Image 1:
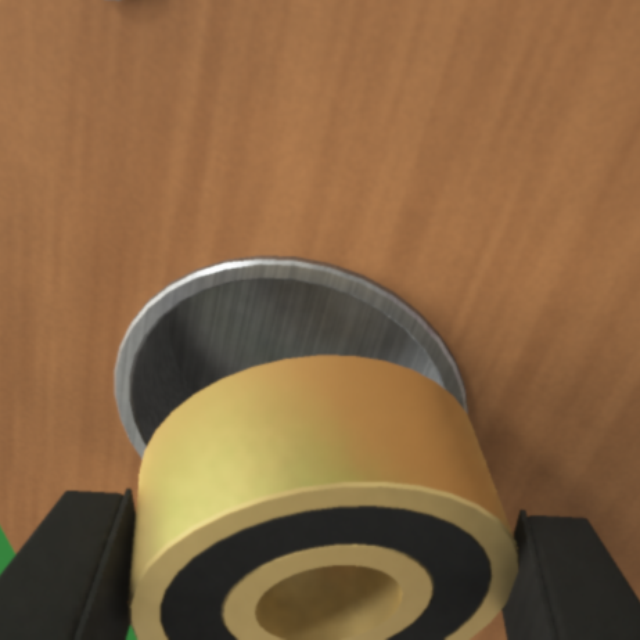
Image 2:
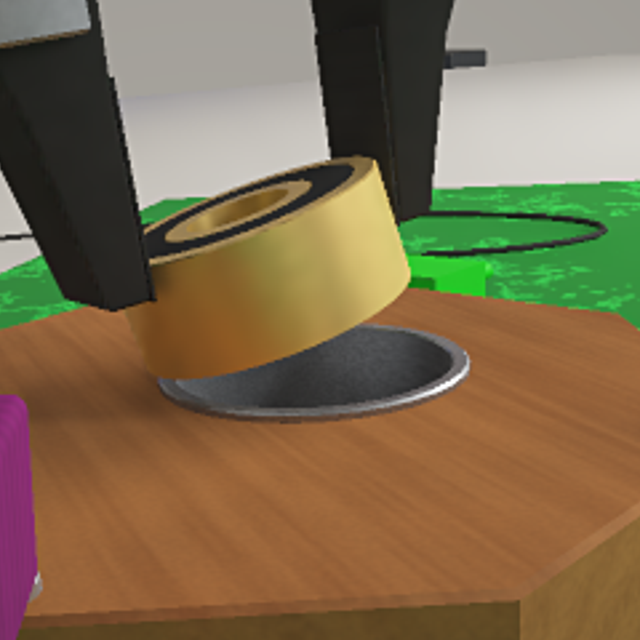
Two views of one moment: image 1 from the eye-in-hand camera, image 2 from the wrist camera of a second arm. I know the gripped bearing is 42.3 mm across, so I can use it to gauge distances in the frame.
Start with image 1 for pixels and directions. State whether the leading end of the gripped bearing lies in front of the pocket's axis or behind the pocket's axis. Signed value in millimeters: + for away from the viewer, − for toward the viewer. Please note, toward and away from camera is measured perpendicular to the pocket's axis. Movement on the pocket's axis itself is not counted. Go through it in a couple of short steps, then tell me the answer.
Image 1: leading end at (311, 478), pocket at (286, 418)
Image 2: leading end at (275, 315), pocket at (311, 362)
Let g be the gap along the axis, d the offset away from image 1's camera, and s the offset to the right in image 1
s ≈ 4.8 mm
In image 1 it looks 6.5 mm out along the axis: 0.66 g + 0.75 d - 0.03 s = 6.5
In image 2 it looks 7.4 mm out along the axis: 0.96 g + 0.25 d - 0.13 s = 7.4
Solving: g = 7.9 mm, d = 2.0 mm
=> 2.0
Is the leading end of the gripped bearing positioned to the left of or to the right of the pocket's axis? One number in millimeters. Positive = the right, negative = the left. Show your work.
Leading end at (311, 478), pocket at (286, 418)
Gap along the axis ≈ 7.9 mm
Pushed straight in, it lands at (319, 435)
Its miss has a component of 35.7 px to the right
Scale that way ≈ 7.41 px/mm
Offset = 35.7 / 7.41 = 4.8 mm
=> 4.8
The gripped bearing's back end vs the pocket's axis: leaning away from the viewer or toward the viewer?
Away
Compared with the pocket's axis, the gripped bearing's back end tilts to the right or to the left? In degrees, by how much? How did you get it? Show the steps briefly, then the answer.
Leading end at (311, 478)
10 mm back along its center line: (321, 548)
If it were straight, that would be at (300, 541)
The difference has a component of 22.4 px to the right
At about 8.68 px/mm, that's 22.4 / 8.68 = 2.6 mm
Its back end leans asin(2.6 / 10) = 15° that way, so its leading end points to the left
=> Right, 15°
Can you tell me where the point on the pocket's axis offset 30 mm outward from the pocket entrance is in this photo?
(237, 615)
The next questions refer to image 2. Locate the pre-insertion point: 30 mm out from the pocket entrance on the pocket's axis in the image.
(301, 165)
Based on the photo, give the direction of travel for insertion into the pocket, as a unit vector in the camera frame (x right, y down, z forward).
[0.08, 0.94, 0.33]
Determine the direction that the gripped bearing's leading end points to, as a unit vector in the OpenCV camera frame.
[0.35, 0.88, 0.34]
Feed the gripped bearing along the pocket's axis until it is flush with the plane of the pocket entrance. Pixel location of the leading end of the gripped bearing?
(278, 365)
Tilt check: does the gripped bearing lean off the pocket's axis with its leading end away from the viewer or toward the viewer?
Away
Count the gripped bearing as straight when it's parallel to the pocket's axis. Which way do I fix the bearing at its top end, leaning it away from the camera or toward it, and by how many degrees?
Away from the camera, 2°
